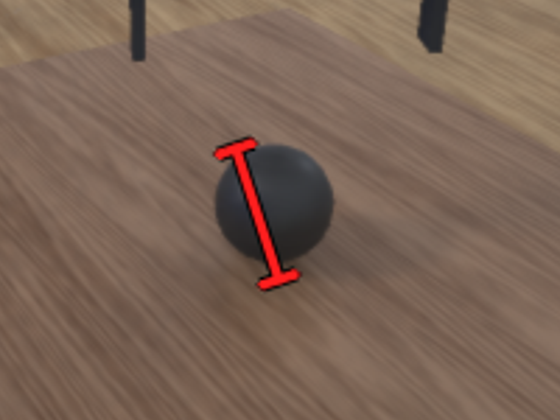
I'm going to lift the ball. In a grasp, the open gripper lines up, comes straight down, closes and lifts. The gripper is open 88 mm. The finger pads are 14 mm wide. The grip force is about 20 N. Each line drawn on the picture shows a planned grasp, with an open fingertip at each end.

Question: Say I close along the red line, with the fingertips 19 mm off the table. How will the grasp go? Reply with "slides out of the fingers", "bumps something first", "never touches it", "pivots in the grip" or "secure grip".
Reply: secure grip
